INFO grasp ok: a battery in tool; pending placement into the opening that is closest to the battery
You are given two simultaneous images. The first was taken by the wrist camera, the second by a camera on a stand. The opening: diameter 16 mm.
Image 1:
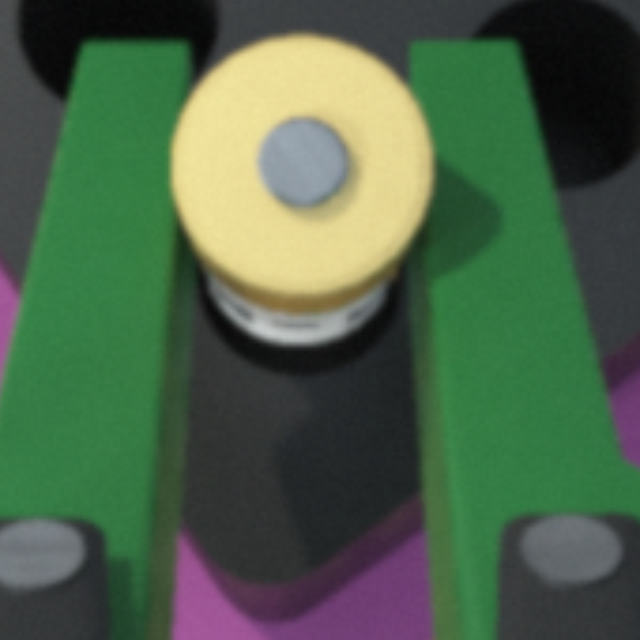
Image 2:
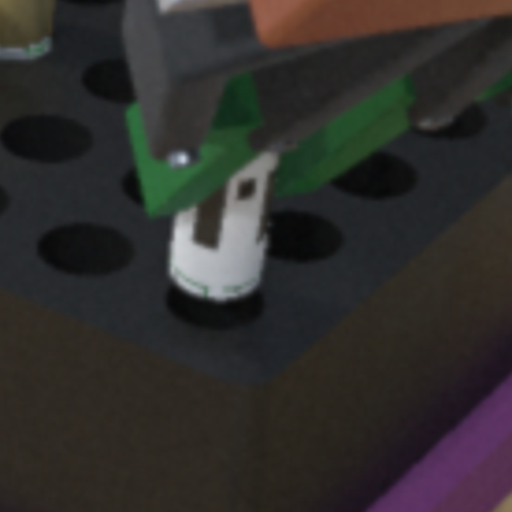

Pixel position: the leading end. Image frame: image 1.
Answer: [299, 246]
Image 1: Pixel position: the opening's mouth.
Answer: [300, 271]
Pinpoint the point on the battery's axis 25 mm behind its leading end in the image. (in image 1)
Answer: [301, 211]
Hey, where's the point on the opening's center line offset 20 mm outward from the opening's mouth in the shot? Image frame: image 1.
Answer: [300, 214]
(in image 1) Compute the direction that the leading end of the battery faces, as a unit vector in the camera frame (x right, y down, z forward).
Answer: [-0.02, 0.20, 0.98]
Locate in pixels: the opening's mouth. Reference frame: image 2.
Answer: [214, 301]
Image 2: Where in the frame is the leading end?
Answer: [214, 271]
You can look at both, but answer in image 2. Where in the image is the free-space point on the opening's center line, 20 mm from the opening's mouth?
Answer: [224, 193]
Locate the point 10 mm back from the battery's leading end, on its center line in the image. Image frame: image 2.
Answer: [222, 220]
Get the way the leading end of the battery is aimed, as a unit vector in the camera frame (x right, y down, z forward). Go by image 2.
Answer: [-0.15, 0.85, 0.50]
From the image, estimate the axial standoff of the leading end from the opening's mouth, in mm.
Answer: 5.2
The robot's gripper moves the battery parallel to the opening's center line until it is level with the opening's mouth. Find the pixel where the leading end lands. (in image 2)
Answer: [212, 298]
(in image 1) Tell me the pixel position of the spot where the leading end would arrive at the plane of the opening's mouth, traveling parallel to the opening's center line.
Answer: [299, 260]
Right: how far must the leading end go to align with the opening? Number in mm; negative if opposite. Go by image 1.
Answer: 0.1
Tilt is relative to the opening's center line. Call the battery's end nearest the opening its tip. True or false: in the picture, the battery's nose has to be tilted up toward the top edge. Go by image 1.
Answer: False
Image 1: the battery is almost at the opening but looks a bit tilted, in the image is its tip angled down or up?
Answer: its tip is angled up.
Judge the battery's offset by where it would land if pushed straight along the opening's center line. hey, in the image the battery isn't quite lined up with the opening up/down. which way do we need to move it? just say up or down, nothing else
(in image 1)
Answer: down
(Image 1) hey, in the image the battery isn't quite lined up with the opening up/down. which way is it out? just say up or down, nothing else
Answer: up
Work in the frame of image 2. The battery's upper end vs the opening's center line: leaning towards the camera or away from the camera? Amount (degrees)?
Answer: 5.8° towards
